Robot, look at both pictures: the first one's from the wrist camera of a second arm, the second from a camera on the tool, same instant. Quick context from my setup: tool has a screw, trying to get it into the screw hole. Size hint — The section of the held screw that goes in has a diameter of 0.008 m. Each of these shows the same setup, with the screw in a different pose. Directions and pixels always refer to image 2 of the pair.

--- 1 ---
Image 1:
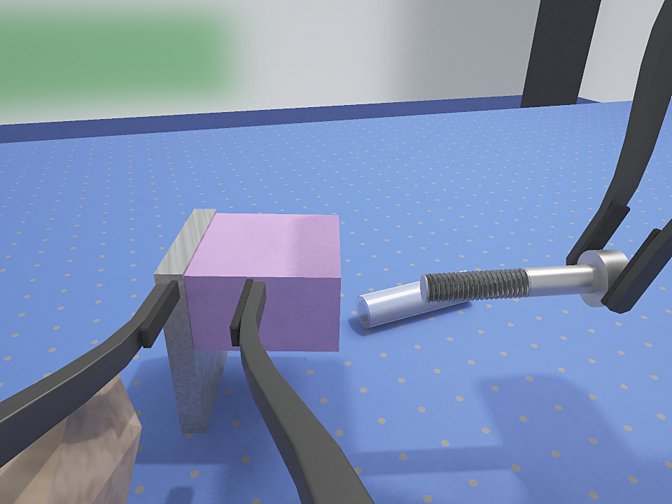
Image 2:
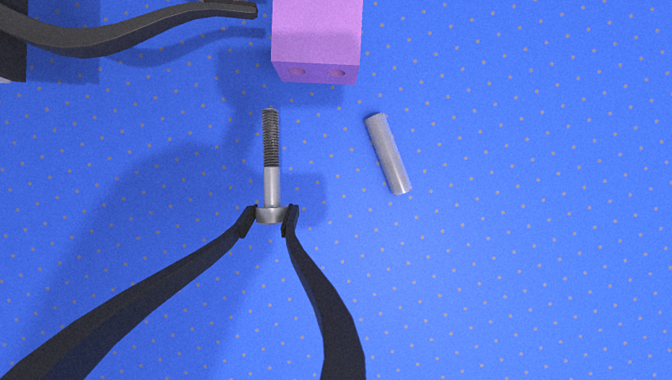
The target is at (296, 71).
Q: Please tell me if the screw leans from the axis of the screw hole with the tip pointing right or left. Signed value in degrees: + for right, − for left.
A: -3

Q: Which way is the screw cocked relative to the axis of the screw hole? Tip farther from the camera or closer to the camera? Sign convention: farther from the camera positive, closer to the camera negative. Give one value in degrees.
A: 3

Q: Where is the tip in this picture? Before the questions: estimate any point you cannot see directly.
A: (270, 110)

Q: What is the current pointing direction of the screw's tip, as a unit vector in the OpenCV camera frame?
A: [-0.02, -1.00, -0.01]

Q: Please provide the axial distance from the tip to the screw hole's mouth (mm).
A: 22 mm

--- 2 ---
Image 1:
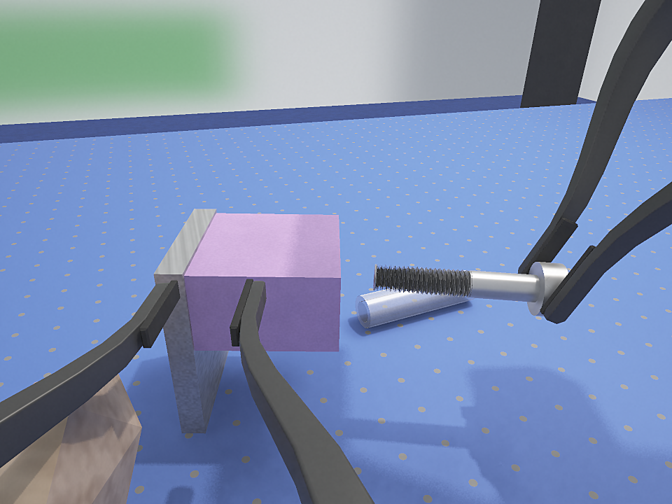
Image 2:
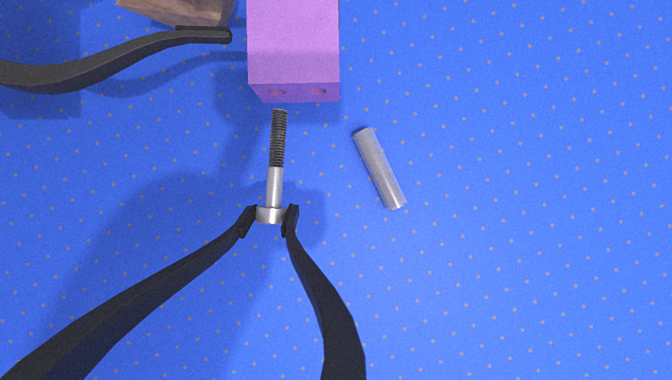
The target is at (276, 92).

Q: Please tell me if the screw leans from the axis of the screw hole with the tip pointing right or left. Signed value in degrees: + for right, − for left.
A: 5

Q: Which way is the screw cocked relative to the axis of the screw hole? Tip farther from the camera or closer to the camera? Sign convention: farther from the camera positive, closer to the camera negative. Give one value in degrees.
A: -2

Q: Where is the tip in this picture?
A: (280, 110)

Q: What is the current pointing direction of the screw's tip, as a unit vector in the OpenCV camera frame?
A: [0.08, -1.00, -0.01]

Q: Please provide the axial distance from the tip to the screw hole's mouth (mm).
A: 10 mm

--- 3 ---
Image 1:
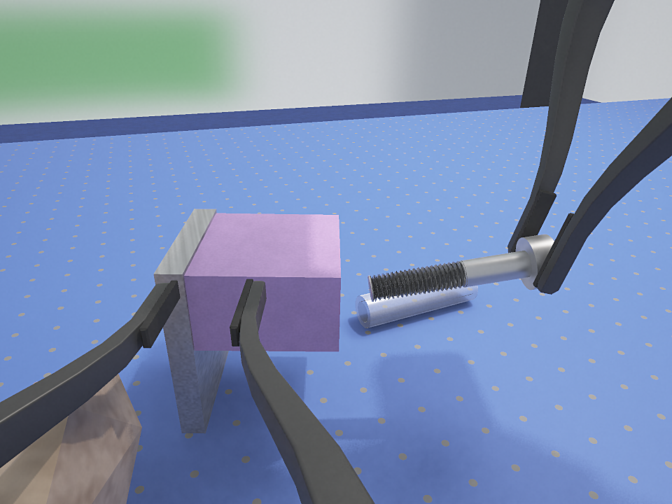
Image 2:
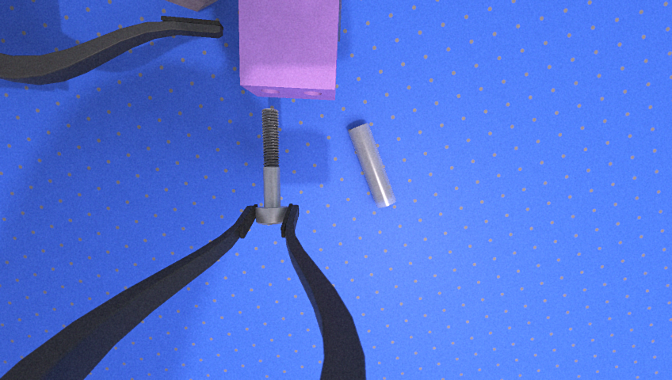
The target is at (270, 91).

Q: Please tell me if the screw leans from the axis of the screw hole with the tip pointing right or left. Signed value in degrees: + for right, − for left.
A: -1

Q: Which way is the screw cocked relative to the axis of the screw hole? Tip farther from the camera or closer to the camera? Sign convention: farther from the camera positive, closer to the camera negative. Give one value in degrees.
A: 10

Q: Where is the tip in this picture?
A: (270, 110)

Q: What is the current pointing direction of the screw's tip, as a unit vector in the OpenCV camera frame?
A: [-0.02, -1.00, -0.01]

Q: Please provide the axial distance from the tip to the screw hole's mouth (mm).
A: 9 mm

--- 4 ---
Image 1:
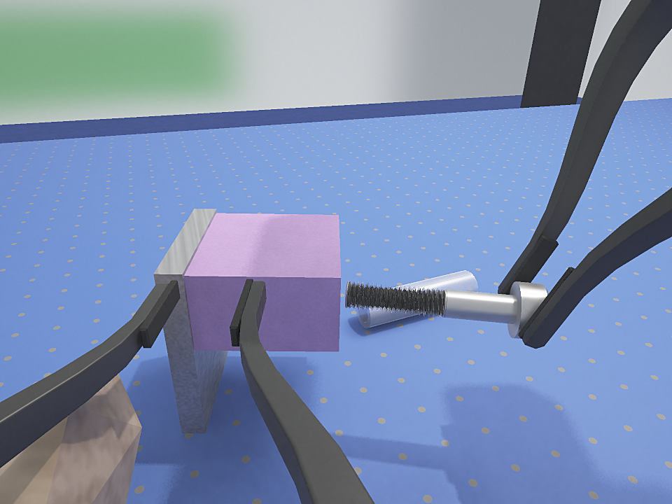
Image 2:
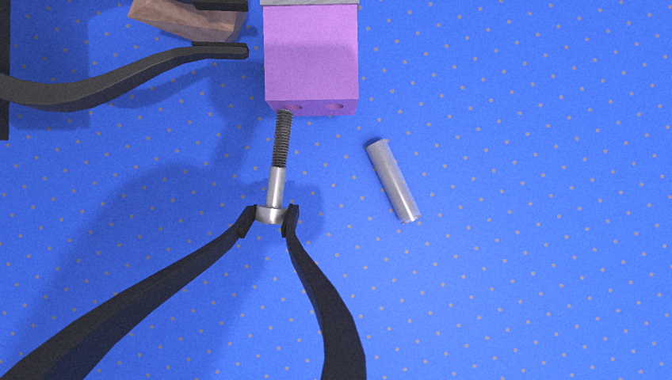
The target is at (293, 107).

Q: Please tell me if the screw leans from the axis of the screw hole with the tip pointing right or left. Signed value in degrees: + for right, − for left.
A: 8

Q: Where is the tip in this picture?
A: (285, 111)

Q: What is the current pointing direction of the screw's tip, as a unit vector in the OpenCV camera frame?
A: [0.13, -0.99, -0.01]

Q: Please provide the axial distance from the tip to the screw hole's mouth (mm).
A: 2 mm
